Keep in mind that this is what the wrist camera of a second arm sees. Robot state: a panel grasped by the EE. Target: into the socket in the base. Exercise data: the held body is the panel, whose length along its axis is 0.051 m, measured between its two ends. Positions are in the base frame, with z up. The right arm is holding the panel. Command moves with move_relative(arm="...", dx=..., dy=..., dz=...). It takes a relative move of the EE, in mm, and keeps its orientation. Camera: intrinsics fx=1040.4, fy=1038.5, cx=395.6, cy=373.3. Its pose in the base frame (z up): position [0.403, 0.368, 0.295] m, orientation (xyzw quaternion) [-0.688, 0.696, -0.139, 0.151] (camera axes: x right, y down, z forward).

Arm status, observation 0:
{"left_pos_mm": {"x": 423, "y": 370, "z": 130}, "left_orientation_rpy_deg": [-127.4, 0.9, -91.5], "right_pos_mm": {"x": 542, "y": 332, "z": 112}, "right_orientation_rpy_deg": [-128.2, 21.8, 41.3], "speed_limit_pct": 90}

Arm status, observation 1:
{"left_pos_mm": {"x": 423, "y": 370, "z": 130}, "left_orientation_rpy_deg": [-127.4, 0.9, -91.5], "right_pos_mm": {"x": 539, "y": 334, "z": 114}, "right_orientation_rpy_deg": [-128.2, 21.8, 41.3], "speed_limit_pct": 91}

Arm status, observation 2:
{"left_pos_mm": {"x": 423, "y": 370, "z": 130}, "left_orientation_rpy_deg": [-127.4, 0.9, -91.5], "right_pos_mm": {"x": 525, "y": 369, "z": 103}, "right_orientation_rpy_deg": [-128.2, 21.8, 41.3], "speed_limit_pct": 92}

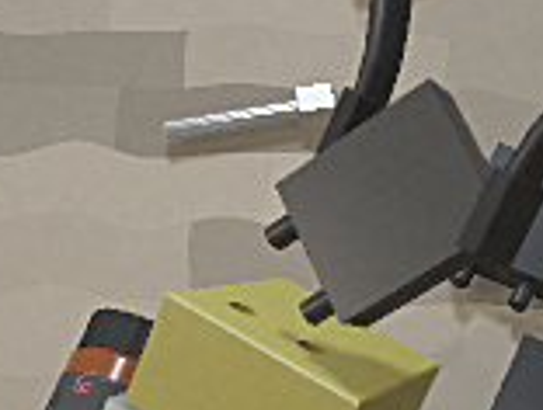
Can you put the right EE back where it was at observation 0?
move_relative(arm="right", dx=17, dy=-37, dz=9)
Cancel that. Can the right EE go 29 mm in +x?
move_relative(arm="right", dx=29, dy=0, dz=0)
